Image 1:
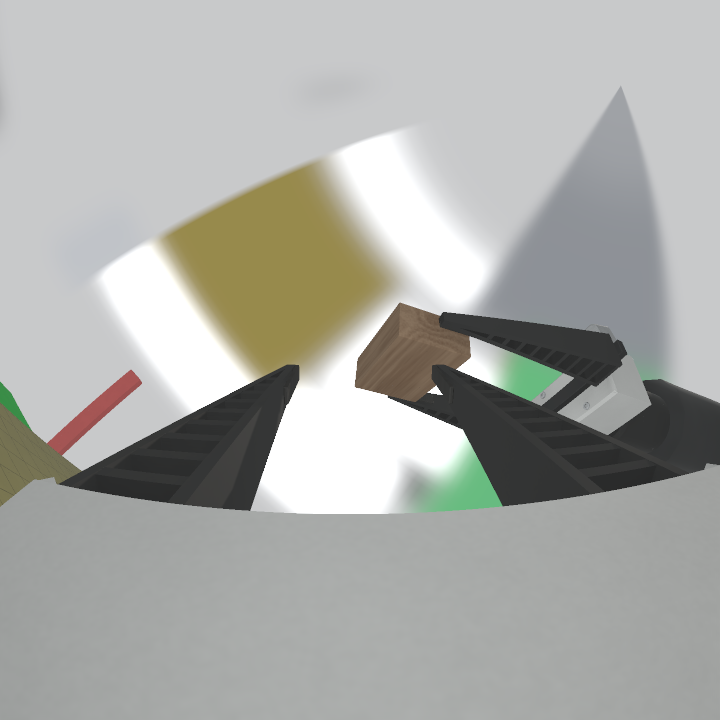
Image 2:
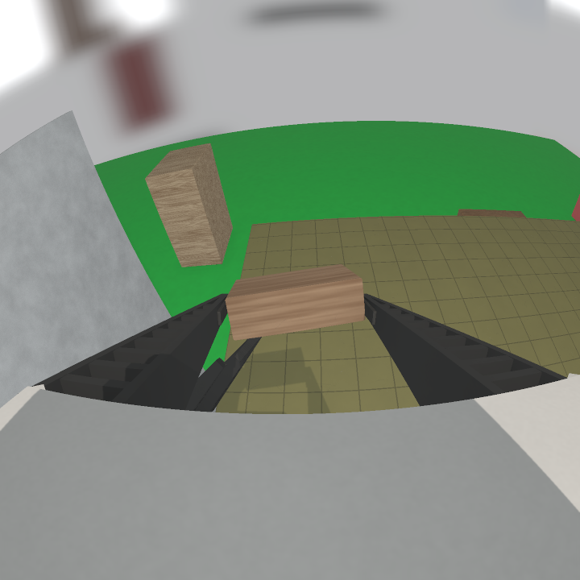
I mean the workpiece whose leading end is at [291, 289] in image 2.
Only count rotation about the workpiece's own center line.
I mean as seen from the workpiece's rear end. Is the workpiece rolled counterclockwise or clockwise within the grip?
counterclockwise

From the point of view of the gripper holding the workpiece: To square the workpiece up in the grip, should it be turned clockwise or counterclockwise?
clockwise
